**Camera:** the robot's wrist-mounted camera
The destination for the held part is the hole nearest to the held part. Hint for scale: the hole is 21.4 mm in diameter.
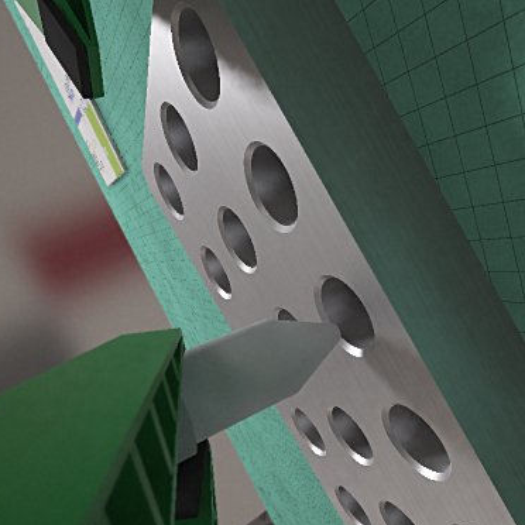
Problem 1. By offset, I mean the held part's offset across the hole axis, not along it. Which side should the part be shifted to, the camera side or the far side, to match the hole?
The camera side, 5.6 mm.

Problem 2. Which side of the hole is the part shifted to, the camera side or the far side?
The far side, 5.6 mm.

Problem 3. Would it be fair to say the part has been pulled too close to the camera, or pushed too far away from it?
pushed

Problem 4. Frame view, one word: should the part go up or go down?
up

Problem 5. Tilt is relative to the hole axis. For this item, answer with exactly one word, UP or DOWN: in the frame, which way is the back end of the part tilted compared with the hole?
UP

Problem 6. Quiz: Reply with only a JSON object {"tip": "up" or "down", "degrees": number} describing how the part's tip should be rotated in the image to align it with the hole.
{"tip": "up", "degrees": 7}

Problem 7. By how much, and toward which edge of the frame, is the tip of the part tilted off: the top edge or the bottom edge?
7° toward the bottom edge

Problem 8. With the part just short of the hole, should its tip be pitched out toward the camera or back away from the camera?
Out toward the camera

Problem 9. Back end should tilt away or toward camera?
away
